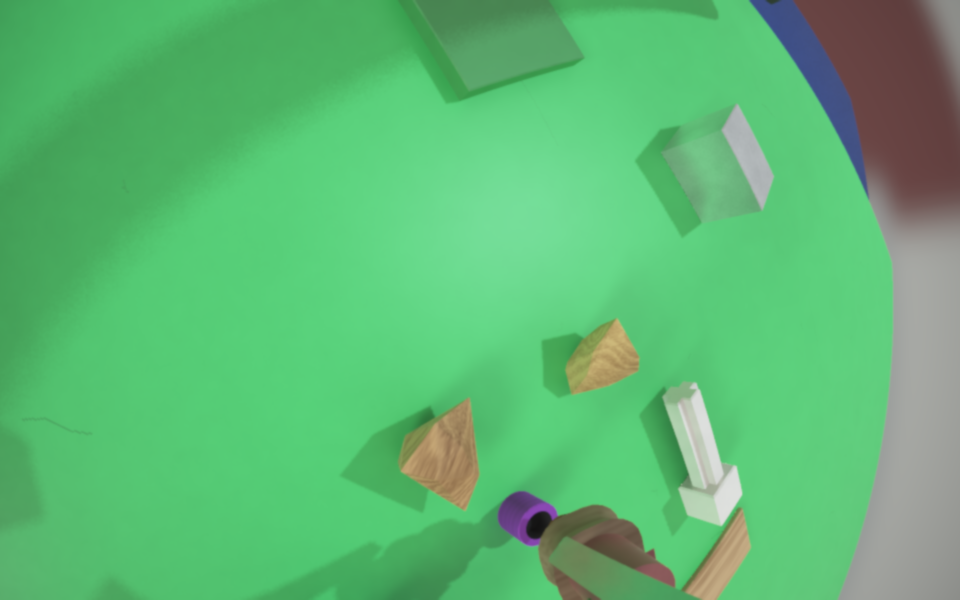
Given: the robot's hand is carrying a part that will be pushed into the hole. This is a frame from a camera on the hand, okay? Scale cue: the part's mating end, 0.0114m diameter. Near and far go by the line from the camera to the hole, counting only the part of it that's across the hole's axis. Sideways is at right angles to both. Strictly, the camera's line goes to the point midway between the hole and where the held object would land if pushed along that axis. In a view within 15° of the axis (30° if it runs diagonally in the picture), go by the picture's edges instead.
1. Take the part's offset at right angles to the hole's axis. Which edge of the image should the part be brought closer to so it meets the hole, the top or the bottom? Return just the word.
bottom

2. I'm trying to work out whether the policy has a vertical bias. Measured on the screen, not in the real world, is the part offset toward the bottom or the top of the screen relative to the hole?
Top

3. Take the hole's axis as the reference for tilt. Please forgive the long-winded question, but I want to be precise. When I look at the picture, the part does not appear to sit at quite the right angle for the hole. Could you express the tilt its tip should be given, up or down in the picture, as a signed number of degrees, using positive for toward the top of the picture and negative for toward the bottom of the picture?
-7°

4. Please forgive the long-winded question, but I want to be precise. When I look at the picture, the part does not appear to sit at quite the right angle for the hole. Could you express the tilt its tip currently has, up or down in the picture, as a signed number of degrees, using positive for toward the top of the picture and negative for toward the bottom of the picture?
+7°

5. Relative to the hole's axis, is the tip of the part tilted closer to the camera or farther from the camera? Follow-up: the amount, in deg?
farther, 16°

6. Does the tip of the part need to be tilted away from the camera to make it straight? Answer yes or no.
no
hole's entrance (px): (539, 525)
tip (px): (562, 528)
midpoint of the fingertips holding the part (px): (591, 570)
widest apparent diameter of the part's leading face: 32 px
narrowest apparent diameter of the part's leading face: 26 px
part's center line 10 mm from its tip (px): (573, 539)
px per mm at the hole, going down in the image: 2.7
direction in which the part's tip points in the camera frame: [-0.18, 0.13, 0.98]
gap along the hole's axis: 12.5 mm
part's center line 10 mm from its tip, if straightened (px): (581, 539)
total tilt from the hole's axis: 18°
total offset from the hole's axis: 3.6 mm
